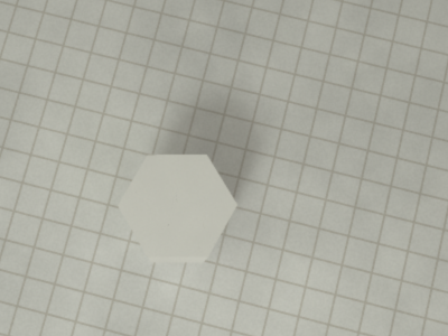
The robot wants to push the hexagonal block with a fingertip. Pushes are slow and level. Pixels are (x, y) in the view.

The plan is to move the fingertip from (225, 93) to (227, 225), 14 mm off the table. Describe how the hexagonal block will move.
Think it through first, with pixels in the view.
In the view, it goes mostly down.
The center of mass is at (177, 212).
The push's line passes right of the center of mass.
Pushing down, right of the center of mass, turns it clockwise.
Answer: It slides, and turns clockwise by about 50° (seen from above).
